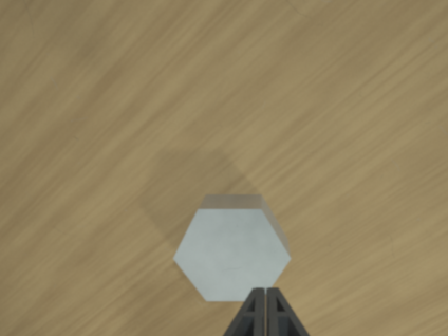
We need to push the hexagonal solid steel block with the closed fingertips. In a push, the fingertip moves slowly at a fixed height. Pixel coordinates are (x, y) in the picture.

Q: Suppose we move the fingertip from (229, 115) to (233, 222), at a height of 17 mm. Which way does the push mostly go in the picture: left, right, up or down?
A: down

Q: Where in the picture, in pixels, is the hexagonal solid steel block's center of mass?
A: (233, 248)

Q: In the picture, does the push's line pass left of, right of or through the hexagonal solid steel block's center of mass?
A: Through it

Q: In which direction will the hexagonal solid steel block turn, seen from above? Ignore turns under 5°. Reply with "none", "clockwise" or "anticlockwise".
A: none
